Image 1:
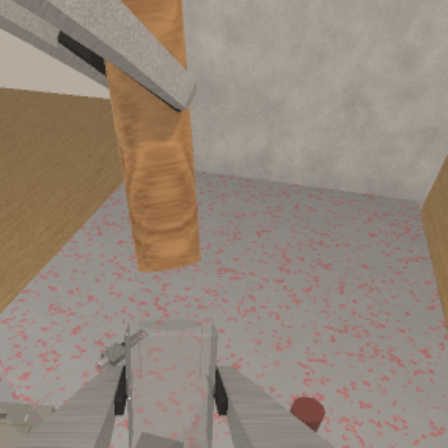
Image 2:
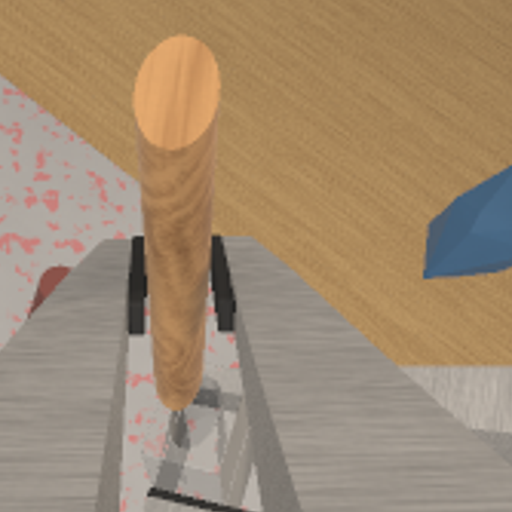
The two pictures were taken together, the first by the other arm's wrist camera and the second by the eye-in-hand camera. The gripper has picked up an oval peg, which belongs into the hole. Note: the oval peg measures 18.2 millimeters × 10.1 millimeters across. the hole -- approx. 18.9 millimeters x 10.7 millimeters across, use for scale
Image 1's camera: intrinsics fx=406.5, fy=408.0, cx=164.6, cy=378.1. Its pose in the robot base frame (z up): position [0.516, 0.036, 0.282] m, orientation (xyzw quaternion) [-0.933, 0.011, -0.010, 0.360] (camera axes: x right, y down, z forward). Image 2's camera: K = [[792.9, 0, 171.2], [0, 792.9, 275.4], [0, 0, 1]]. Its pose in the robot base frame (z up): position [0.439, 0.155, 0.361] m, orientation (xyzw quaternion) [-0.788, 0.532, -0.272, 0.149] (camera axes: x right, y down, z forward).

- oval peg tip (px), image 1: [169, 263]
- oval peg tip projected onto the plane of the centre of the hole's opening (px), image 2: [186, 410]

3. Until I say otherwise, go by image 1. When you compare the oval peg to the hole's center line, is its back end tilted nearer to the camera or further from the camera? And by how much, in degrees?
9° nearer

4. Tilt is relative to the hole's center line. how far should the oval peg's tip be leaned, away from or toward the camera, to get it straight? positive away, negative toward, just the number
-9°
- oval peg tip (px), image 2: [178, 369]
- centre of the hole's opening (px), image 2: [195, 411]
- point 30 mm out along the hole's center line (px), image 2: [182, 333]

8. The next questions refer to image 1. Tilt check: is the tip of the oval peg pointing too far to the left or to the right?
right

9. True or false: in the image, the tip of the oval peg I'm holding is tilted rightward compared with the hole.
True

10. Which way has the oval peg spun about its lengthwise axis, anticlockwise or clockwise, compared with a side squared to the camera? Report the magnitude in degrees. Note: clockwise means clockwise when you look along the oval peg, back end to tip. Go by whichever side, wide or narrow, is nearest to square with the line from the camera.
11° anticlockwise
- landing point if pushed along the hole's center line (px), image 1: [169, 322]

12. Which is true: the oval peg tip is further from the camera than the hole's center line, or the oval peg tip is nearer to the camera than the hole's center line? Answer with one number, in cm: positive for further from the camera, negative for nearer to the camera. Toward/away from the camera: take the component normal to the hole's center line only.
0.20

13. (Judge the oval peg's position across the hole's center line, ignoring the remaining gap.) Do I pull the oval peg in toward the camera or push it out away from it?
Pull it in toward the camera, 2.0 mm.
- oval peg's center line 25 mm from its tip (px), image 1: [157, 164]
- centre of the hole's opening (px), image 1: [170, 324]
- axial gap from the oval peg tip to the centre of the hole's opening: 1.69 cm

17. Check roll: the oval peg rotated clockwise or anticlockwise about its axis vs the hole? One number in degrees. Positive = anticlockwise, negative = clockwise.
12

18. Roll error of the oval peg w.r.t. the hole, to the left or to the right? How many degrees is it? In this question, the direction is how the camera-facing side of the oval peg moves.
12° right
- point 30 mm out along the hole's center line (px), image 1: [171, 214]

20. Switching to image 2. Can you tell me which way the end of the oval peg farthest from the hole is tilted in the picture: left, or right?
Right

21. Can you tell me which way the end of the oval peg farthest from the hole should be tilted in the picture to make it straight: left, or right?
Left
